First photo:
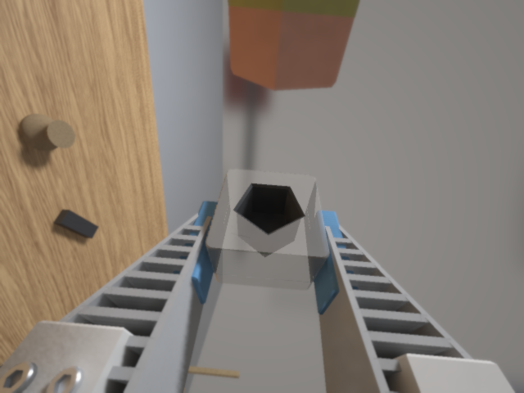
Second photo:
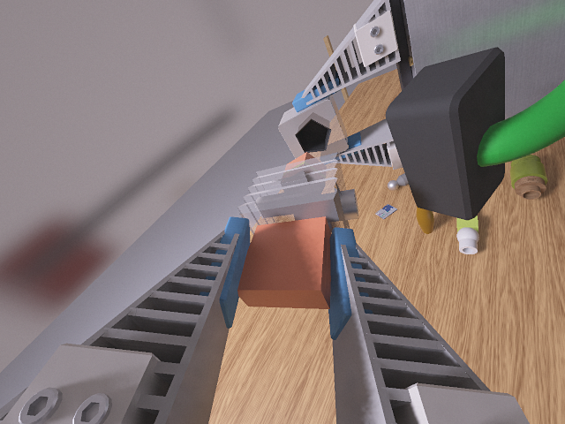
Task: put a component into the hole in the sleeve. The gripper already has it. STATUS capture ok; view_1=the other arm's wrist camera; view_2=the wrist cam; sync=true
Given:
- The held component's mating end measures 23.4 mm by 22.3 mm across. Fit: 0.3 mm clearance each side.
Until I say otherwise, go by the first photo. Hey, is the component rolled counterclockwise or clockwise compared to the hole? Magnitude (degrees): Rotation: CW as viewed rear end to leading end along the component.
clockwise, 9 degrees

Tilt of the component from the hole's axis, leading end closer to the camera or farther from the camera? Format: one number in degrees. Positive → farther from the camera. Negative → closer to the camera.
-2

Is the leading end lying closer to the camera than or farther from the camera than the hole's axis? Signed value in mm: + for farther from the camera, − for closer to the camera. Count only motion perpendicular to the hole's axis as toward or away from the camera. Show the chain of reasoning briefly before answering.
The first photo: leading end at (283, 76), hole at (269, 204)
The second photo: leading end at (306, 169), hole at (313, 137)
Let g be the gap along the axis, d the offset away from the first photo's camera, and s the offset to the right in the first photo
s ≈ -0.1 mm
In the first photo it looks 30.3 mm out along the axis: 0.68 g + 0.74 d = 30.3
In the second photo it looks -2.0 mm across the axis (right is positive): -0.88 d - 0.48 s = -2.0
Solving: g = 42.0 mm, d = 2.3 mm
Final answer: 2.3
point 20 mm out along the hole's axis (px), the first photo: (274, 160)
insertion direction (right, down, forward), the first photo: [-0.05, 0.70, 0.71]
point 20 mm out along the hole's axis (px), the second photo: (312, 150)
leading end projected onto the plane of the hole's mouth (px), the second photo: (310, 139)
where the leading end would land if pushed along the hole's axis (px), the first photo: (269, 200)

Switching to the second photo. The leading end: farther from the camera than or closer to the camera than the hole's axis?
farther

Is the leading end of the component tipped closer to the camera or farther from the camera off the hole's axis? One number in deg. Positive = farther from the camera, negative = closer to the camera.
0

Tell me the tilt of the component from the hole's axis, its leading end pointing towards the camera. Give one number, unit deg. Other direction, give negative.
0
